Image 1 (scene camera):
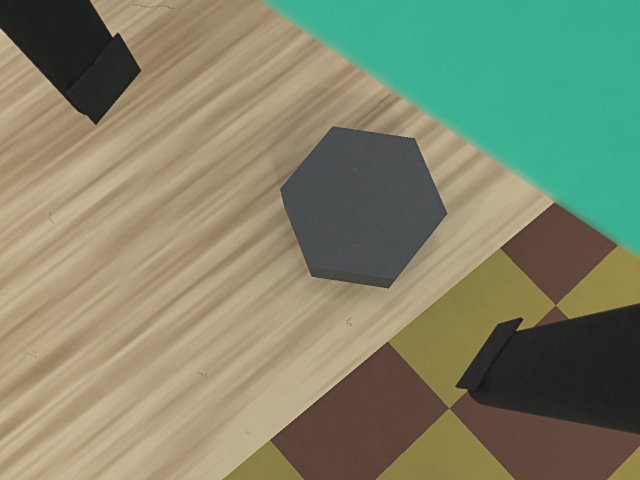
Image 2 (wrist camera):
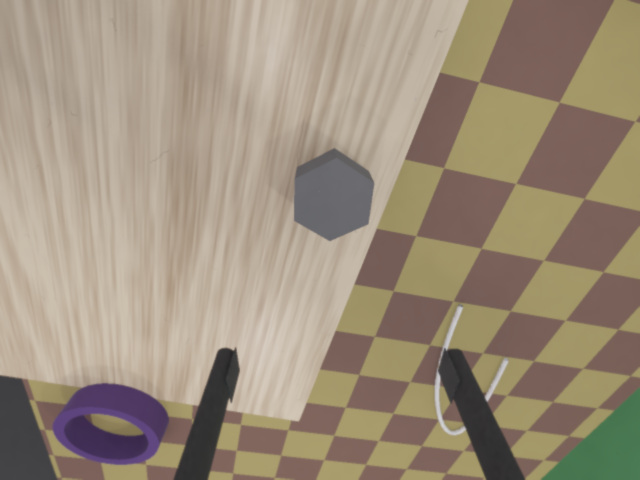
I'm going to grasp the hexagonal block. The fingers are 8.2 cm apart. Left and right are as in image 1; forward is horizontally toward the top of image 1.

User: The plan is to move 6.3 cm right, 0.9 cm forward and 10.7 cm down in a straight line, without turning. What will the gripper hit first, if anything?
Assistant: The hexagonal block
